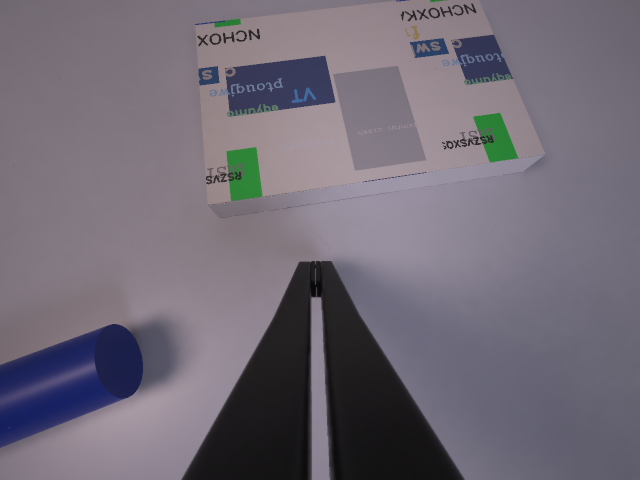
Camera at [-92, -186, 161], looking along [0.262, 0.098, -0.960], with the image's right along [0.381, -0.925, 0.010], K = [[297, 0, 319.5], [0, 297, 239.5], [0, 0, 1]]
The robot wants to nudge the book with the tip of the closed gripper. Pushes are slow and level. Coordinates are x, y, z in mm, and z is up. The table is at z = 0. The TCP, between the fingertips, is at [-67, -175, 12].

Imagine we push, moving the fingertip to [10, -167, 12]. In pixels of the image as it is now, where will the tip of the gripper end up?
[354, 142]

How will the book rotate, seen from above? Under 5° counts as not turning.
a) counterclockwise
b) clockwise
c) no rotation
c

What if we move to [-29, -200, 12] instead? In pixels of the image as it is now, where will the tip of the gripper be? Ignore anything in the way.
[385, 221]

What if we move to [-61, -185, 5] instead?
[337, 269]
